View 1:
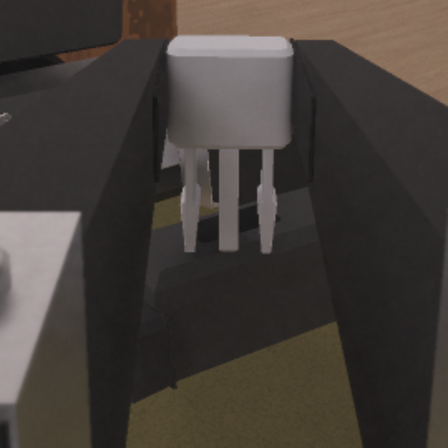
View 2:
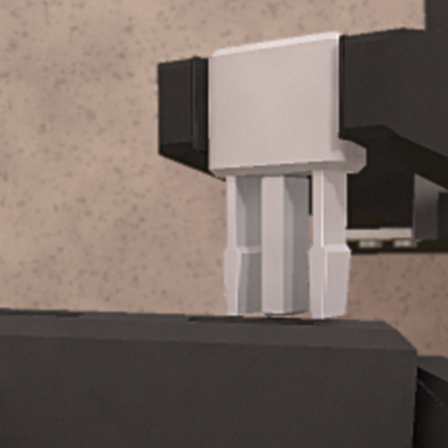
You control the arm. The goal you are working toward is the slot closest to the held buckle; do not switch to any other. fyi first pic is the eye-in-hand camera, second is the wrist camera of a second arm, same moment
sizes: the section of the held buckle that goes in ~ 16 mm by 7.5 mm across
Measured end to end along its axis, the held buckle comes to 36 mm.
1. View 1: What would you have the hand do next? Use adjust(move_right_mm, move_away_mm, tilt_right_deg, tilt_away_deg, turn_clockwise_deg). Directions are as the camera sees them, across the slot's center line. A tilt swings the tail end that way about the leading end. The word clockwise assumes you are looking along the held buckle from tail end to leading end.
adjust(1.0, 7.7, -2, -1, -29)
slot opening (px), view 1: (233, 222)
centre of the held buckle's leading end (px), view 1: (228, 241)
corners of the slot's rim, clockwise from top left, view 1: (182, 225), (261, 203), (283, 220), (202, 244)
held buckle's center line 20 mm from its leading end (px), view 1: (229, 133)
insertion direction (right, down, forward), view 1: [0.02, 0.95, 0.30]
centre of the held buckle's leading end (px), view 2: (285, 314)
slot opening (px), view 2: (252, 321)
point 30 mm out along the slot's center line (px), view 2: (261, 85)
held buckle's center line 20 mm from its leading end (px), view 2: (285, 166)
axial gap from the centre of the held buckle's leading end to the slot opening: 0.5 mm
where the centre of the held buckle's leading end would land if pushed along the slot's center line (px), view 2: (285, 318)
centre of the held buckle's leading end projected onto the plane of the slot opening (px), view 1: (228, 244)
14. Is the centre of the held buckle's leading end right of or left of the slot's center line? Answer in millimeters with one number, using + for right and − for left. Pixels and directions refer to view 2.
4.4
